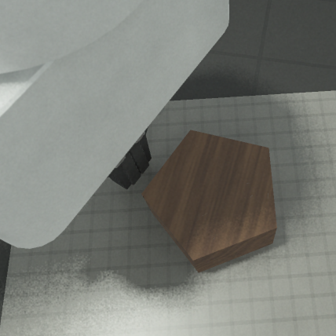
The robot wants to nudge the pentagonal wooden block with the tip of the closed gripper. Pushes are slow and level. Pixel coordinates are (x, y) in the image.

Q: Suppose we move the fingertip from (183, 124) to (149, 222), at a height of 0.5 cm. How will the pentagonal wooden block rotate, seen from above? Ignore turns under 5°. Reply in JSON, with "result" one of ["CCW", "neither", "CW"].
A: {"result": "CCW"}
